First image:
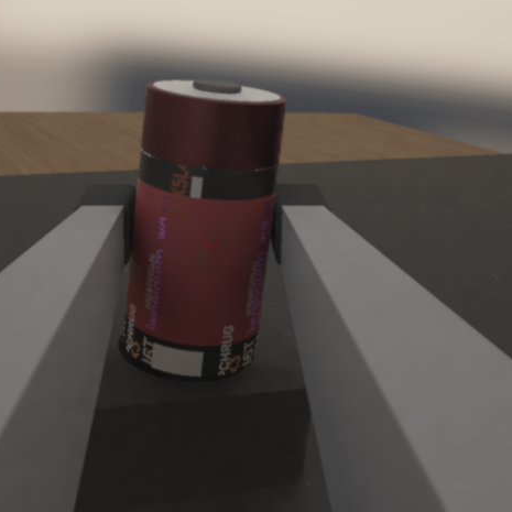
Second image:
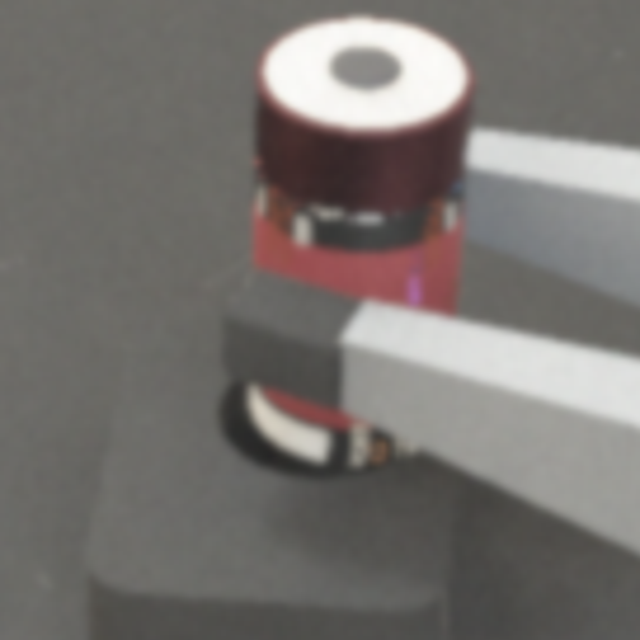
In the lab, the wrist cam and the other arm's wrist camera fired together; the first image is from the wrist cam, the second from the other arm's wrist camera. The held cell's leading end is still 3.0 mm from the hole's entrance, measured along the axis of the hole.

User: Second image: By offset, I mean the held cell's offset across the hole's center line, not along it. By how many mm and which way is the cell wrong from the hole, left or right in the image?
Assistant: 4.2 mm right
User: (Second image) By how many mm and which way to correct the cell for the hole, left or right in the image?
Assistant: 4.2 mm left
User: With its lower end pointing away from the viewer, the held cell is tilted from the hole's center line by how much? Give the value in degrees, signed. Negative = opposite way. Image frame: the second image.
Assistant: 0
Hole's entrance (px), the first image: (184, 347)
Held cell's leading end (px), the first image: (189, 343)
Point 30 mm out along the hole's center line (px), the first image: (199, 203)
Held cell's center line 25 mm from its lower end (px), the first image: (202, 220)
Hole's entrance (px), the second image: (317, 414)
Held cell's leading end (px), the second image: (349, 402)
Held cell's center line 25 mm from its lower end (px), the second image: (357, 245)
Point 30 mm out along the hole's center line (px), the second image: (324, 227)
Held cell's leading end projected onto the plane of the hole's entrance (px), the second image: (348, 419)
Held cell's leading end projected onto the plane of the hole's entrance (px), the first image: (188, 358)
